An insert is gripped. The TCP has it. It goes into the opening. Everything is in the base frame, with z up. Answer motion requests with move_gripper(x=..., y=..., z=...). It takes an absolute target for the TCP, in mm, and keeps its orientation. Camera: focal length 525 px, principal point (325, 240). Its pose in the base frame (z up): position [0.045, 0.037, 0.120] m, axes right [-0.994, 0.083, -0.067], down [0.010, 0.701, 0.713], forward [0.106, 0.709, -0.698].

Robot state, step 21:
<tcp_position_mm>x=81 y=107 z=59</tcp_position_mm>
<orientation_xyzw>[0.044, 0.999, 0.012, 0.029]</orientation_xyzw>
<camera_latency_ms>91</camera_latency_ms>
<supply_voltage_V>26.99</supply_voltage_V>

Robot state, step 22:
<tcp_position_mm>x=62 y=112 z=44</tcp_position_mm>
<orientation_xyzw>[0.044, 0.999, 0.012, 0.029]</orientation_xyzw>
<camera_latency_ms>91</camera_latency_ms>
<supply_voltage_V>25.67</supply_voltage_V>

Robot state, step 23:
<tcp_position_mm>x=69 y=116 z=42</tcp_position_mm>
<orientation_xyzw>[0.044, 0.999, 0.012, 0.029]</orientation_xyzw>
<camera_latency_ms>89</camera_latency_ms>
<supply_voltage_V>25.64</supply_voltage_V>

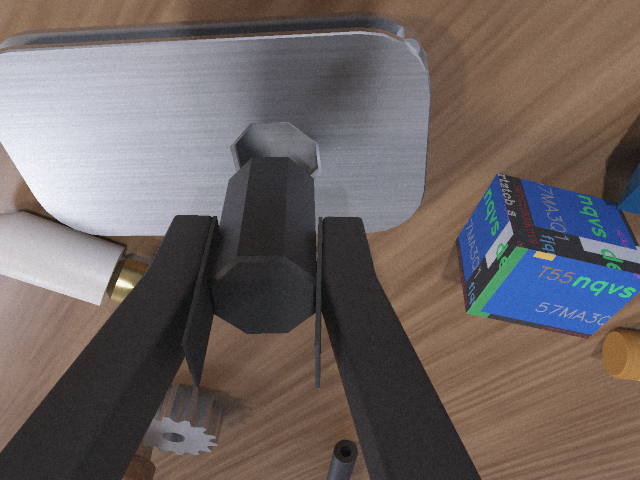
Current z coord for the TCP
42 mm
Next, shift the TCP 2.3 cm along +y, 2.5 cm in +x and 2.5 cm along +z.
move_gripper(x=94, y=139, z=67)
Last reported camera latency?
89 ms
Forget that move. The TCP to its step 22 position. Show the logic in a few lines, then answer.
Now at x=69 y=116 z=42
Move by x=-7 y=-4 z=2
x: 69 - 7 = 62
y: 116 - 4 = 112
z: 42 + 2 = 44
Answer: move_gripper(x=62, y=112, z=44)
